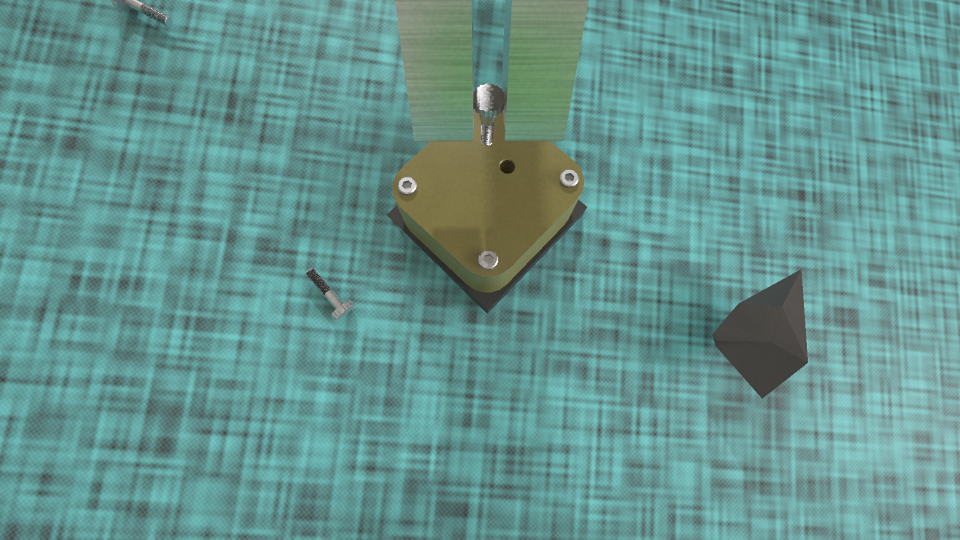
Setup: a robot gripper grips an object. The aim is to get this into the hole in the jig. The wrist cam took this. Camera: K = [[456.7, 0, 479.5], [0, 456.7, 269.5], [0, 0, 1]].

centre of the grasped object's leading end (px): [486, 141]
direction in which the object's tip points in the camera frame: [-0.02, 0.30, 0.95]
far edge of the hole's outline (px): [507, 159]
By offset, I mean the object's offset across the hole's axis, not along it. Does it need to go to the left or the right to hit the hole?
right
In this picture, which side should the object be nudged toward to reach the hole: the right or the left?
It should be nudged toward the right.
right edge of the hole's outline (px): [514, 166]
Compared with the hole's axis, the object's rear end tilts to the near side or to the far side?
far side
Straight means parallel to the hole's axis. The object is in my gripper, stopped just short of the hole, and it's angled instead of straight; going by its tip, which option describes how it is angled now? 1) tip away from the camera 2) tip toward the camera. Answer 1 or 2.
2
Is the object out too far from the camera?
No
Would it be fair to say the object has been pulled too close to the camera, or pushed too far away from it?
pulled
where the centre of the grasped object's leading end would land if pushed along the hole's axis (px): [485, 169]
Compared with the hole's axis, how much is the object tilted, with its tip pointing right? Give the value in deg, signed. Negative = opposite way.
-1
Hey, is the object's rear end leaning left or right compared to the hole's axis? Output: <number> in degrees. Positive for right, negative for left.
1
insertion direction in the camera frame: [0.00, 0.27, 0.96]
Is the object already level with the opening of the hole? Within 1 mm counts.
no
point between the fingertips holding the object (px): [488, 113]
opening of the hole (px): [507, 166]
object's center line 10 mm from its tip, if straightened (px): [487, 117]
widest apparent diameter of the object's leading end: 12 px
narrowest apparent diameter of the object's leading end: 10 px
